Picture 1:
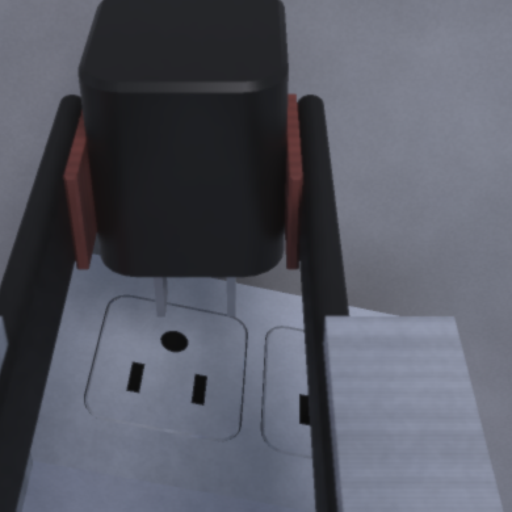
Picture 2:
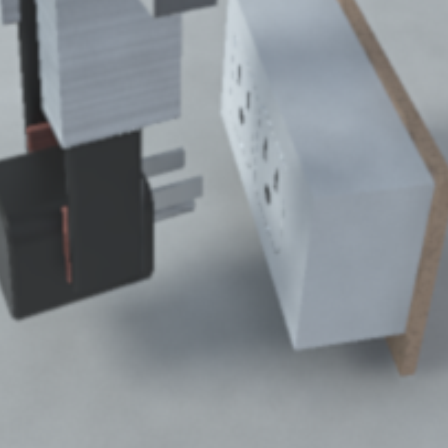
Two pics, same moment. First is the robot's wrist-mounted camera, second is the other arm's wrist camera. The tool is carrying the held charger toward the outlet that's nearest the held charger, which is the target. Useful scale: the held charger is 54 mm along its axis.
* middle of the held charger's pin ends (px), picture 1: x=198, y=286
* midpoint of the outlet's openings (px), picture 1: x=170, y=363
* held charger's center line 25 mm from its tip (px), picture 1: x=193, y=180
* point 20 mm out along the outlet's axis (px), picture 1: x=189, y=292
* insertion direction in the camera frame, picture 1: [-0.22, 0.80, 0.55]
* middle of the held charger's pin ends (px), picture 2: x=193, y=185
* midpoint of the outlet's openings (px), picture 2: x=269, y=178
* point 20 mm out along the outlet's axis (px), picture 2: x=198, y=186
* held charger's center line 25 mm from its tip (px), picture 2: x=106, y=210
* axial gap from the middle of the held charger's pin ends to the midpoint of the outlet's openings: 21.3 mm
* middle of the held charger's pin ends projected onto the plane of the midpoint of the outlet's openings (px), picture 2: x=267, y=176
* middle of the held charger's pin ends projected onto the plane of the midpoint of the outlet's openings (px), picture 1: x=178, y=361
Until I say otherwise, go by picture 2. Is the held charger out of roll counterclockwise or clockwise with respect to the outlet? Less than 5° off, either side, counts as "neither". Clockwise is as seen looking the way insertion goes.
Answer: neither
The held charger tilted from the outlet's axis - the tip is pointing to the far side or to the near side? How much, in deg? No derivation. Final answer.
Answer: 9° to the far side
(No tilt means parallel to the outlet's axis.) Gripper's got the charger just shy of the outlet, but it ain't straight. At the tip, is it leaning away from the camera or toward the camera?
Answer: Away
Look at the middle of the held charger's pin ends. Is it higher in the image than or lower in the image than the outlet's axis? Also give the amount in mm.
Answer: 0.5 mm higher
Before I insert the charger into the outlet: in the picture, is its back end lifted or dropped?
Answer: Dropped
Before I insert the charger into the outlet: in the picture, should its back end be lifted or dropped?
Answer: Lifted
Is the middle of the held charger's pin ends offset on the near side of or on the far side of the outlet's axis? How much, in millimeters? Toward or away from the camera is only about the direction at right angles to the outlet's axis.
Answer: 1.6 mm to the far side
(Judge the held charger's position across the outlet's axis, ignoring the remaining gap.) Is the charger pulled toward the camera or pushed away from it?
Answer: pushed
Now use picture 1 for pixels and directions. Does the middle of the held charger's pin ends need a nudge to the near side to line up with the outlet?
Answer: yes
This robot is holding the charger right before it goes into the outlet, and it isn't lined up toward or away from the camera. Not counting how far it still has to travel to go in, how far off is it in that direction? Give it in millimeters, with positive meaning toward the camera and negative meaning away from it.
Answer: -0.9 mm
